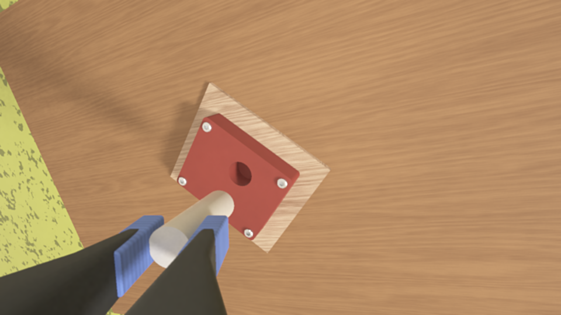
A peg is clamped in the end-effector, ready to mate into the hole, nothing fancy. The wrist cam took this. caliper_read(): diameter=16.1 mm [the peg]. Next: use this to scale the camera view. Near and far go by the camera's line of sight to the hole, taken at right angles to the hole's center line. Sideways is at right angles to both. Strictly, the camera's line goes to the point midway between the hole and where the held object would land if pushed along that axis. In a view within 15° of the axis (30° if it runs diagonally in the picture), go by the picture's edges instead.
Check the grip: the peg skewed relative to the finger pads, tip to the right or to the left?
right
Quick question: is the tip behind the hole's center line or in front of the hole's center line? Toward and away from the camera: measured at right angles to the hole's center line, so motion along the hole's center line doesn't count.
in front
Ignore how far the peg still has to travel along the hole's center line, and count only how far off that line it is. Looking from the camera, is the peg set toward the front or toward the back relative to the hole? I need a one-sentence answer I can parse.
It is set toward the front.
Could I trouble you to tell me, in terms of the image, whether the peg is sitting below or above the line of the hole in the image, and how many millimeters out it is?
Below, 7 mm
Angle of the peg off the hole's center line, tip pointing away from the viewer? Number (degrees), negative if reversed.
19
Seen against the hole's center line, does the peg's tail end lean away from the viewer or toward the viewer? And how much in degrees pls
toward, 19 degrees
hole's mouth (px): [240, 174]
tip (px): [219, 204]
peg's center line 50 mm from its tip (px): [176, 241]
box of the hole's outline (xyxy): [228, 161, 251, 186]
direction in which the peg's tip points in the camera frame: [0.12, -0.14, 0.98]
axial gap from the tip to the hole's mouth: 41 mm
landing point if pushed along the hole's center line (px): [253, 177]
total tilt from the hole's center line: 19 degrees
